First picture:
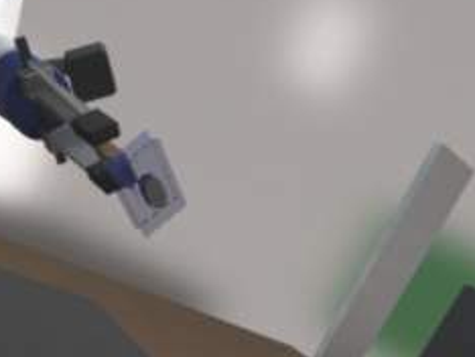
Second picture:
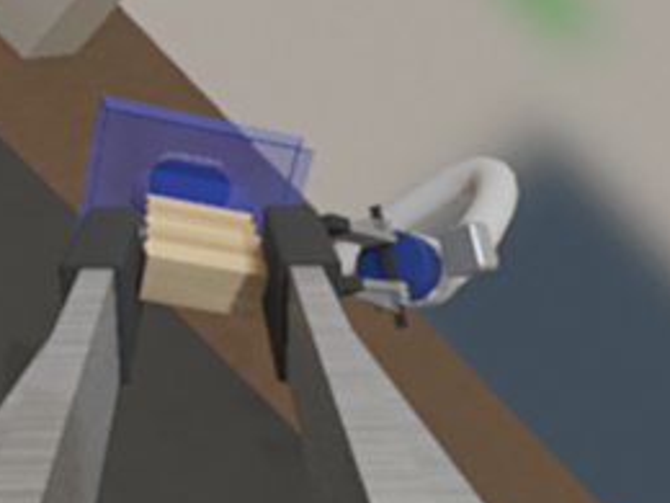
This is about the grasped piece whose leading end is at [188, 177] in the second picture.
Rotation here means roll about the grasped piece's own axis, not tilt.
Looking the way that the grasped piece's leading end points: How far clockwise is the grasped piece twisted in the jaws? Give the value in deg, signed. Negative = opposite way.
13
